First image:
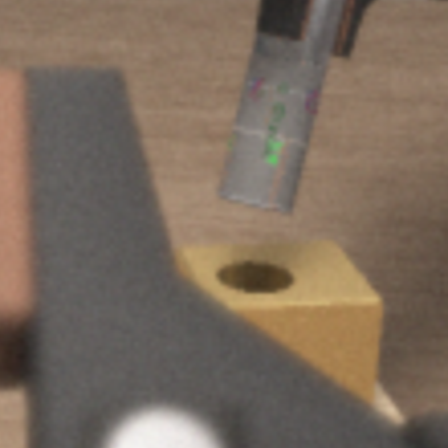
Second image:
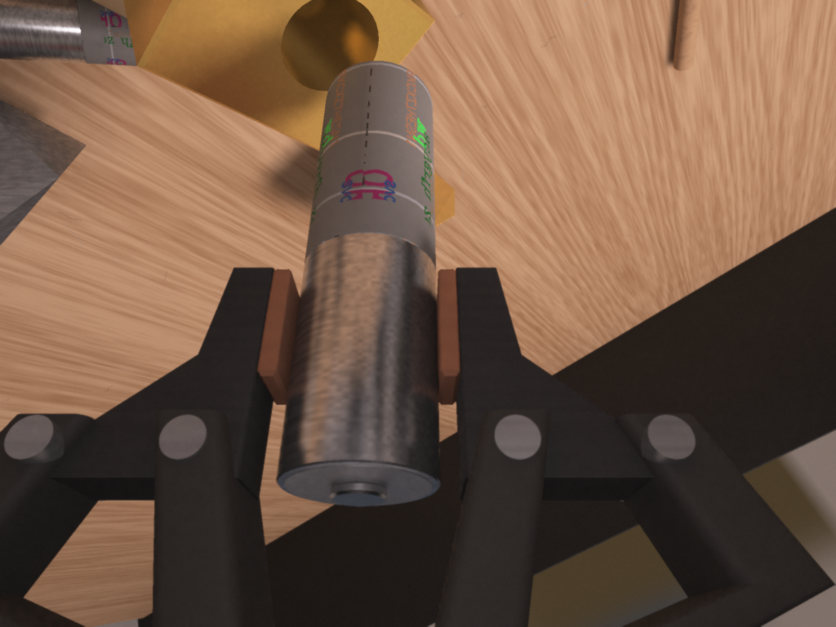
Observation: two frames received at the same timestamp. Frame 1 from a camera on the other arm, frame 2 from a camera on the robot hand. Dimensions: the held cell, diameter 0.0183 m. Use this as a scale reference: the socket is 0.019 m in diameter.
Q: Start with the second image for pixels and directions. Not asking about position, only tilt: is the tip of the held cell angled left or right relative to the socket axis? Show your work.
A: Tip at [379, 107]
50 mm back along its center line: [365, 367]
If it were straight, that would be at [507, 343]
The difference has a component of 134.0 px left
At about 7.81 px/mm, that's 134.0 / 7.81 = 17.2 mm
Its back end leans asin(17.2 / 50) = 20° that way, so its tip points right
So: Right
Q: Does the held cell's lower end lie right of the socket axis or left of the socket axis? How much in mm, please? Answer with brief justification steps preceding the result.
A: Tip at [379, 107], socket at [331, 46]
Gap along the axis ≈ 20.0 mm
Pushed straight in, it lands at [345, 43]
Its miss has a component of 13.7 px right
Scale that way ≈ 5.3 px/mm
Offset = 13.7 / 5.3 = 2.6 mm
So: Right, 2.6 mm
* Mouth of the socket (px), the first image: [255, 277]
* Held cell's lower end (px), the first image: [253, 205]
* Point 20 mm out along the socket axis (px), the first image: [259, 202]
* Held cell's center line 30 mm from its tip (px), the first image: [283, 83]
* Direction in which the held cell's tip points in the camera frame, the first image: [-0.22, 0.97, 0.07]
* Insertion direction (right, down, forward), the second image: [-0.36, -0.79, 0.49]
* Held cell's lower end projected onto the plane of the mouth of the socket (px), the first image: [249, 280]
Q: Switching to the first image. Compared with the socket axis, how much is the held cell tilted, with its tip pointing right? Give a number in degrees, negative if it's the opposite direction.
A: -10
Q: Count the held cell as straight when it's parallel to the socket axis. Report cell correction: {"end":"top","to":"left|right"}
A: {"end":"top","to":"left"}
